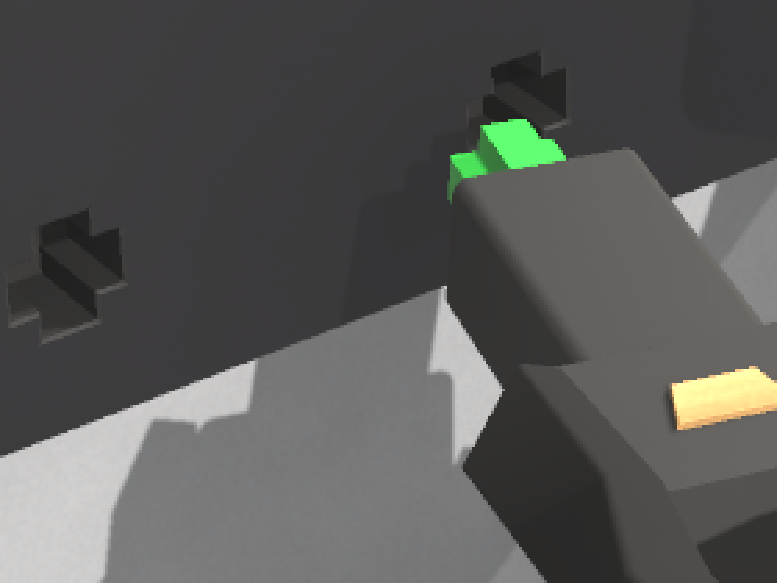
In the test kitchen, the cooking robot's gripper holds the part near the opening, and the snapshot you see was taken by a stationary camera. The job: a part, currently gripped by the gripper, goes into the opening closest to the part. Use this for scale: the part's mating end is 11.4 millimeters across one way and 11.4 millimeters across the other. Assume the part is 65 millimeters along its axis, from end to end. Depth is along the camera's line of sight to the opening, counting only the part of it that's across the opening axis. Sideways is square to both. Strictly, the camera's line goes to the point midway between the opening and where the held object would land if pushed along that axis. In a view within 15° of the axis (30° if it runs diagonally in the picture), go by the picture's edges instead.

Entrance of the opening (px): (519, 112)
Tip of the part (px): (498, 165)
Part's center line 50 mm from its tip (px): (697, 450)
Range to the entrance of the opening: 45.8 cm
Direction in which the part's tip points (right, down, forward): [-0.44, -0.49, 0.75]
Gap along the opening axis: 9.3 mm

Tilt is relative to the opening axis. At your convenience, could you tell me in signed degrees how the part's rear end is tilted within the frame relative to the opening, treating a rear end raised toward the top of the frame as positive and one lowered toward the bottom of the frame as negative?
-13°

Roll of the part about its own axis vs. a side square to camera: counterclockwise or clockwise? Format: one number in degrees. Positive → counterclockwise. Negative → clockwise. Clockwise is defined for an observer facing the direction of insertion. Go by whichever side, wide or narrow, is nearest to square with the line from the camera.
-32

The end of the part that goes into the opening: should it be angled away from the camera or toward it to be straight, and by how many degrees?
Toward the camera, 4°

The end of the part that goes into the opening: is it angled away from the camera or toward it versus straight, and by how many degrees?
Away from the camera, 4°

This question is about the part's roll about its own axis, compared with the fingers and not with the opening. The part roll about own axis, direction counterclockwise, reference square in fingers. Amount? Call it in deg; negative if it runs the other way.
26

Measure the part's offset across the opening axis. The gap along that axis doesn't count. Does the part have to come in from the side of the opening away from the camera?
No

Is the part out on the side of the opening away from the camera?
No
